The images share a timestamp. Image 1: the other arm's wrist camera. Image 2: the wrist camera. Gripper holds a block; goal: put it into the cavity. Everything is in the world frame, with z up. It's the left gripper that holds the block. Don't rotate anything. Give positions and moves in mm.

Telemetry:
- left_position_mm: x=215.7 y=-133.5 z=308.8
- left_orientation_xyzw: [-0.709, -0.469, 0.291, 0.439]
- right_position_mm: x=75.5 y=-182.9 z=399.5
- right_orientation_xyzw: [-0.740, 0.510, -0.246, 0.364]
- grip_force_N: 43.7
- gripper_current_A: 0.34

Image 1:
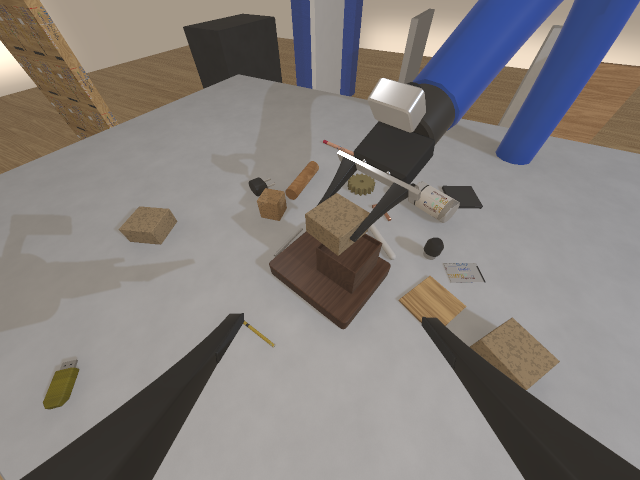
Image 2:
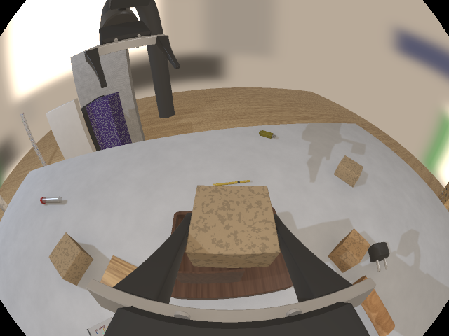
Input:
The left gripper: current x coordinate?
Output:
215.7 mm
